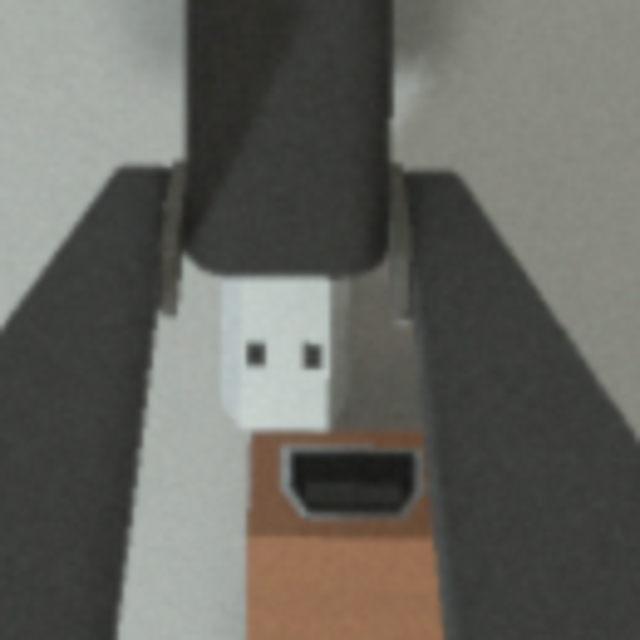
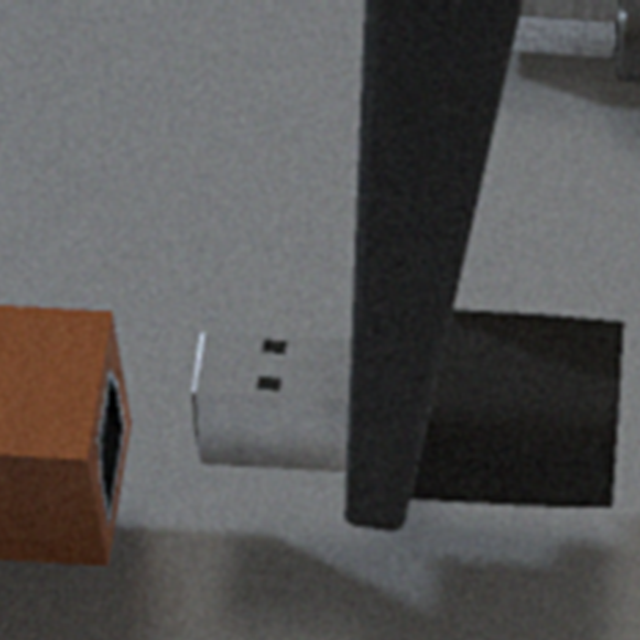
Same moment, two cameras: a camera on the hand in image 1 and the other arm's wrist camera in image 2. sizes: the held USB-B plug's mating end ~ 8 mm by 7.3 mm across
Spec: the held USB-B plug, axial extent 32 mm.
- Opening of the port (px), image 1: (352, 482)
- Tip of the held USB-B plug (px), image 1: (283, 402)
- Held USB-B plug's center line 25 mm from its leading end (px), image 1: (289, 51)
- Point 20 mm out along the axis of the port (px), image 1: (360, 214)
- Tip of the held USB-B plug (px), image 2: (200, 392)
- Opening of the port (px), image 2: (110, 440)
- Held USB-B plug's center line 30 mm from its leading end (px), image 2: (594, 414)
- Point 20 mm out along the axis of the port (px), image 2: (373, 455)
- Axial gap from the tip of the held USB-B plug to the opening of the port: 6 mm
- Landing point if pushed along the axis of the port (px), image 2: (117, 387)
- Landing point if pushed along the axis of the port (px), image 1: (282, 485)

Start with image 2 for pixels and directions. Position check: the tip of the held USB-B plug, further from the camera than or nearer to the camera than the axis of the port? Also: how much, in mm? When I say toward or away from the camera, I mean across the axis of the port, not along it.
Further, 2 mm

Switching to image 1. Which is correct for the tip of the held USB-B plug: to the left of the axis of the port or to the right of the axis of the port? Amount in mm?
Left, 5 mm

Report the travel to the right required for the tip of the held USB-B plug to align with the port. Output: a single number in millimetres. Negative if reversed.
5
